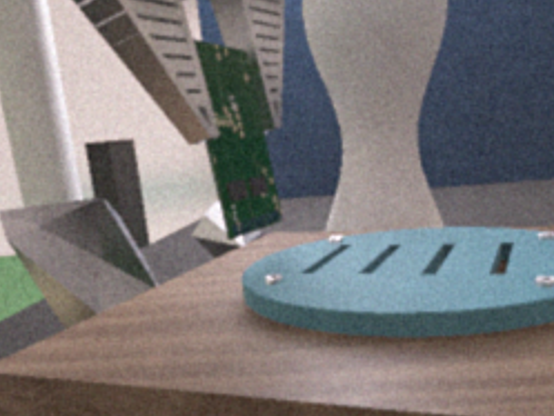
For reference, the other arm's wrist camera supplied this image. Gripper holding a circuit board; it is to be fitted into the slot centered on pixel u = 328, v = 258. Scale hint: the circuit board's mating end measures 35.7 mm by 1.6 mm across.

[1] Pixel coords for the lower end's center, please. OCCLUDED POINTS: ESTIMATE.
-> (258,229)

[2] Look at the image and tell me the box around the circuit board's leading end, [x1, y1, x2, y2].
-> [228, 221, 283, 240]

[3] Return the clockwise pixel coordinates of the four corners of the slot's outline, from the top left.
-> (299,273), (341,245), (352,244), (312,273)

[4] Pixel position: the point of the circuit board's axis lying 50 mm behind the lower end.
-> (219,56)

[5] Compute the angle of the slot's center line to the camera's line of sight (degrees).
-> 78 deg

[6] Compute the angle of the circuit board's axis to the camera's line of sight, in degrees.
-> 86 deg

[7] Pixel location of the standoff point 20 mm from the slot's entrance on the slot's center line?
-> (323,188)

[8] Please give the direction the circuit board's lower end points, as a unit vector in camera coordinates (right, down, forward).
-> [0.22, 0.95, 0.21]

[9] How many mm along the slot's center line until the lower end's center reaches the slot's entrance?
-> 9 mm

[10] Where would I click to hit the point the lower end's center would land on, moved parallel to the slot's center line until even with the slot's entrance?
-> (261,259)

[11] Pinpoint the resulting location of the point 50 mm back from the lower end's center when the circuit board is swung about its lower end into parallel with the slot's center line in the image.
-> (239,50)

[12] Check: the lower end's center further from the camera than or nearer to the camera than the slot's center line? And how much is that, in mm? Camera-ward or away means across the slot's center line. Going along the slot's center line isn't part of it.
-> Unclear from this view: probably between 3 mm nearer and 10 mm further. A closer look or another angle would help.

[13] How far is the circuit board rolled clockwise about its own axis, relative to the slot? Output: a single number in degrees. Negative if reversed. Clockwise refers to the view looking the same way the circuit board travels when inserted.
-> +1

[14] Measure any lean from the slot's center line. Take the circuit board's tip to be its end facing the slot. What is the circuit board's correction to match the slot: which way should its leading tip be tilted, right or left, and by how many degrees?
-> Left, 7 degrees

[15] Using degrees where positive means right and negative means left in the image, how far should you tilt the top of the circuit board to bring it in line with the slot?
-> 7°

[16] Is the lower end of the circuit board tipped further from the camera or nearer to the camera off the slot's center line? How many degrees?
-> Nearer, 5 deg

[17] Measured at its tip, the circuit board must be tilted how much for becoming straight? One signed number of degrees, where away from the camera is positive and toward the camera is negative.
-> +5°
